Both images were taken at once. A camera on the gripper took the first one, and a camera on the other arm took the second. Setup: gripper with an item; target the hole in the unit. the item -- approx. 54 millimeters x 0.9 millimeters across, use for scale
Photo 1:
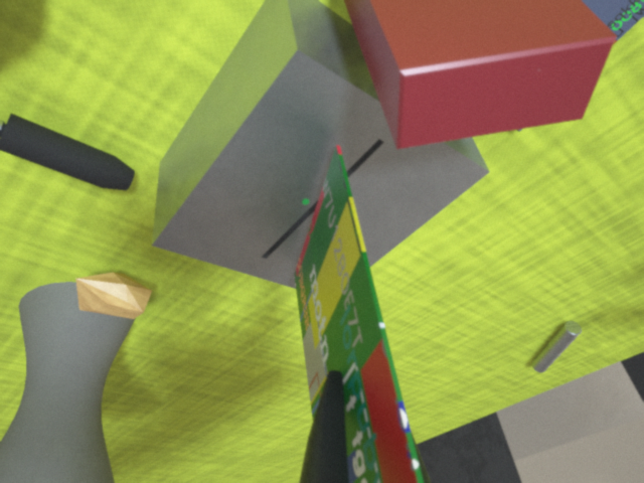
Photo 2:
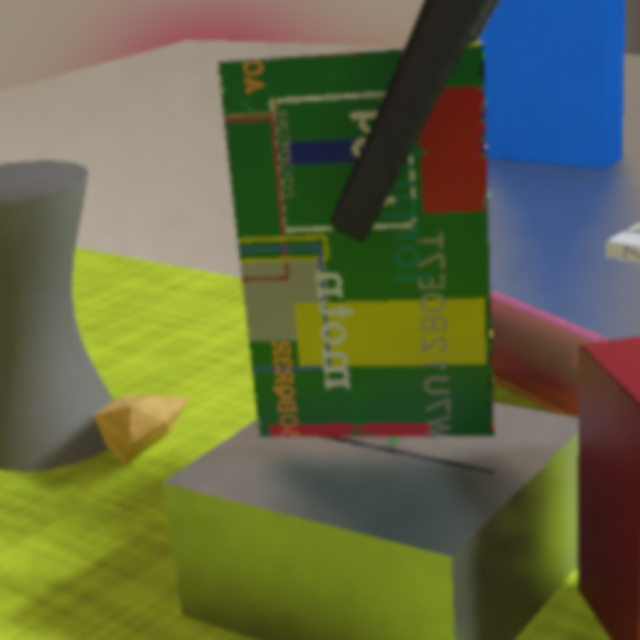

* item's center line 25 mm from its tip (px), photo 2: [367, 334]
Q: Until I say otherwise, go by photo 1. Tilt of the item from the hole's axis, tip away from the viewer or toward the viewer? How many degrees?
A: 0°
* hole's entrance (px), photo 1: [316, 205]
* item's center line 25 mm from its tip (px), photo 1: [326, 292]
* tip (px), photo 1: [313, 218]
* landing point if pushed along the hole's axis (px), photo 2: [375, 447]
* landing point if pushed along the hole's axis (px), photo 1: [312, 211]
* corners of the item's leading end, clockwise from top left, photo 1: [334, 148], [338, 149], [297, 271], [294, 271]
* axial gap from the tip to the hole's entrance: 3 mm
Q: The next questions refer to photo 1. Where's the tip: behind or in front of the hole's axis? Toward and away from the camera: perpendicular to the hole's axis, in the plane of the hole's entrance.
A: behind
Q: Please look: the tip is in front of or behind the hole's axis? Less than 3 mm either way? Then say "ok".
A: ok
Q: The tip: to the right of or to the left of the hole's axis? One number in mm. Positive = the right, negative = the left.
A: -1
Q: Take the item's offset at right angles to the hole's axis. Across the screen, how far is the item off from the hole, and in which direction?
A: 1 mm to the left
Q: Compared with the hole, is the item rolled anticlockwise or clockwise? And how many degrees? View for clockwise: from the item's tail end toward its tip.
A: anticlockwise, 24°
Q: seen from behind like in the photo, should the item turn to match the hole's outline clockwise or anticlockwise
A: clockwise
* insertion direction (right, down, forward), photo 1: [-0.14, -0.77, 0.62]
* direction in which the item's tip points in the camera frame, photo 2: [0.10, 0.90, 0.42]
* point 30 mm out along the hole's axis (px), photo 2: [376, 326]
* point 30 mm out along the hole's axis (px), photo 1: [332, 294]
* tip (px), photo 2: [374, 436]
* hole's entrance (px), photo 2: [385, 449]
